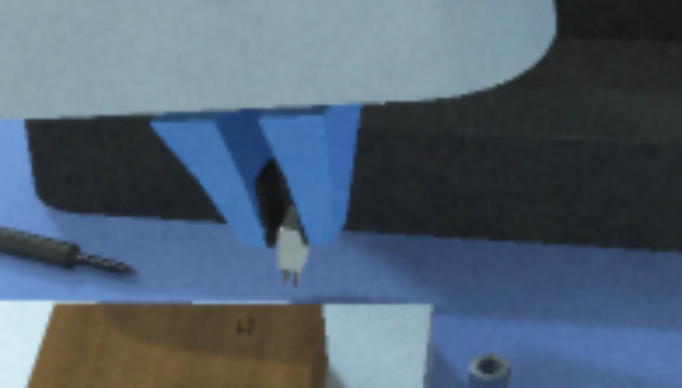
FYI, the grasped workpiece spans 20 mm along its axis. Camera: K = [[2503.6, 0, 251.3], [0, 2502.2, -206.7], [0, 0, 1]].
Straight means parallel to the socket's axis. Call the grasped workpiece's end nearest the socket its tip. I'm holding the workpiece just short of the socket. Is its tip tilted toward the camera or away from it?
Away from the camera.
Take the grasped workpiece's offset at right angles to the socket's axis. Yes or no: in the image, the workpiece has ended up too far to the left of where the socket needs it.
No
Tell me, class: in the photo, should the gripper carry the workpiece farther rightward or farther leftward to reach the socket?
It should carry it farther leftward.
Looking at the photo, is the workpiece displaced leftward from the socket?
No
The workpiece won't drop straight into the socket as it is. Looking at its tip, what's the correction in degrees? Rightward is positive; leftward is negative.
+6.4°
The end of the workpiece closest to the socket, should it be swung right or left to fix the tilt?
It should be swung right.
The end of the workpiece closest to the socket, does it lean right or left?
It leans left.
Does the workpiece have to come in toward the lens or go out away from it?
in
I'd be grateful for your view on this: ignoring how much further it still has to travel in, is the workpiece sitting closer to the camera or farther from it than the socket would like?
farther
